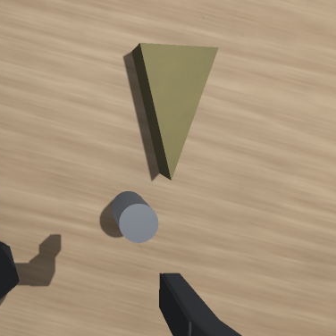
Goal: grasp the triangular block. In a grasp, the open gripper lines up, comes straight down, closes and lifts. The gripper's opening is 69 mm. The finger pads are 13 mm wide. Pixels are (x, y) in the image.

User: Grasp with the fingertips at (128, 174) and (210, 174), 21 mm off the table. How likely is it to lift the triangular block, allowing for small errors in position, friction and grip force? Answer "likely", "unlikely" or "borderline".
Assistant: likely
